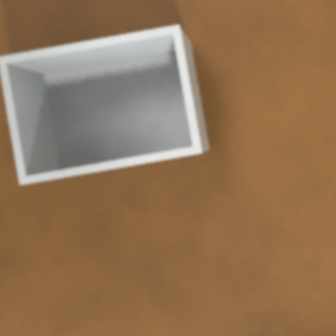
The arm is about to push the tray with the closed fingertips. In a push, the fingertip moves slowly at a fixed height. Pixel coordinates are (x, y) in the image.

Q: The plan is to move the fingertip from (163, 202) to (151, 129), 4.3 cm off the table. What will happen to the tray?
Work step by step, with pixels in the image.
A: In the image, it goes mostly up.
The center of mass is at (114, 107). Projected to the push's height, it's at (106, 106).
The push's line passes right of the center of mass.
Pushing up, right of the center of mass, turns it counterclockwise.
Answer: It slides, and turns counterclockwise by about 25° (seen from above).
